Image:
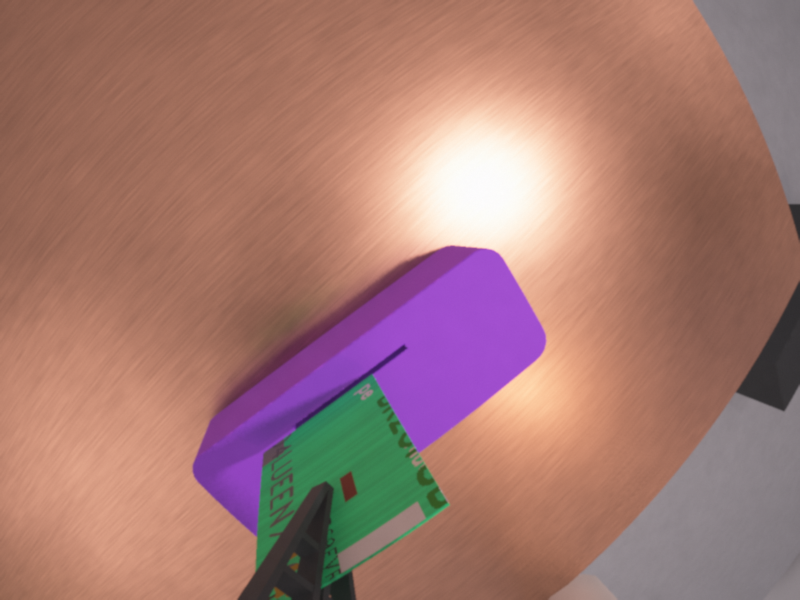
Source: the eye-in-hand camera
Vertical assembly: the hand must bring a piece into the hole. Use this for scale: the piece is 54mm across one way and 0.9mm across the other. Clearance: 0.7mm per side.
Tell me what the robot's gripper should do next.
Move the piece 15 mm to the right and 6 mm nearer to the camera. Then guide it straight in.

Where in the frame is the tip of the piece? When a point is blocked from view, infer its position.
[316, 415]

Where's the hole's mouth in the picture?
[349, 388]

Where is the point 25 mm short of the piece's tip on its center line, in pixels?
[321, 445]

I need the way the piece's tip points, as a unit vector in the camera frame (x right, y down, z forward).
[-0.24, -0.15, 0.96]

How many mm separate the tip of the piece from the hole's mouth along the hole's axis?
4 mm

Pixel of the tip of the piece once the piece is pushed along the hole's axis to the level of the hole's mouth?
[316, 411]
